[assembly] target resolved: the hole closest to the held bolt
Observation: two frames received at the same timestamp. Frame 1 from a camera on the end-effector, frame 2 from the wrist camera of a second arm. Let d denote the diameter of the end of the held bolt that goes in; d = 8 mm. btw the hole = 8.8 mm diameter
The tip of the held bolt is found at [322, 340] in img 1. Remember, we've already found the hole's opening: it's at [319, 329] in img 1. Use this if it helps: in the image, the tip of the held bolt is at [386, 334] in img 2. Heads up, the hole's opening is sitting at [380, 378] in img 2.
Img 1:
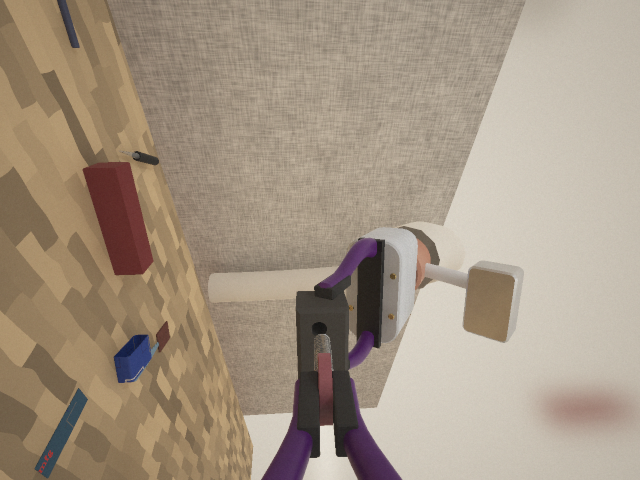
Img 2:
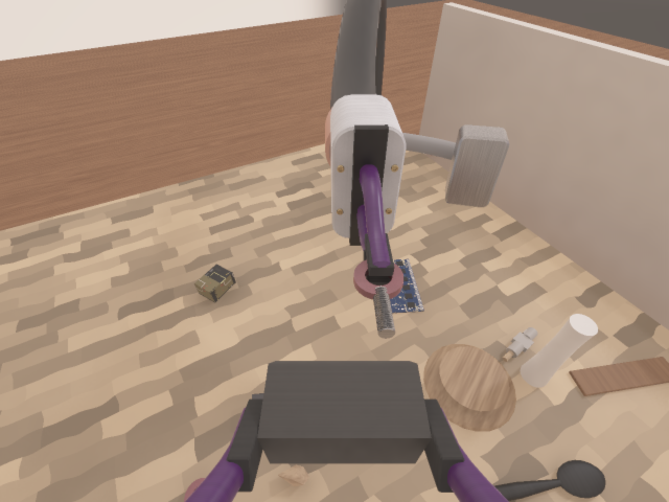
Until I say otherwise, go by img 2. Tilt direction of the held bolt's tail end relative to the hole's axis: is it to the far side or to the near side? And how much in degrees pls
1.4° to the far side
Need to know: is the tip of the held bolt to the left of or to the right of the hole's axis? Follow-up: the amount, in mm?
4.9 mm right
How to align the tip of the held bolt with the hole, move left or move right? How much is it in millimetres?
4.9 mm left
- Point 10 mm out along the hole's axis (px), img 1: [320, 338]
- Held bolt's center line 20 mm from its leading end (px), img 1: [323, 366]
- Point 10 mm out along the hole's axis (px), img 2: [377, 355]
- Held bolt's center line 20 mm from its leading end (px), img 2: [381, 298]
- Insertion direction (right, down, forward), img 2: [0.00, 0.71, -0.70]
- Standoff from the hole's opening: 20.1 mm
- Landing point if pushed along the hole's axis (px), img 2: [392, 377]
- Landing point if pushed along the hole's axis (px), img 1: [319, 321]
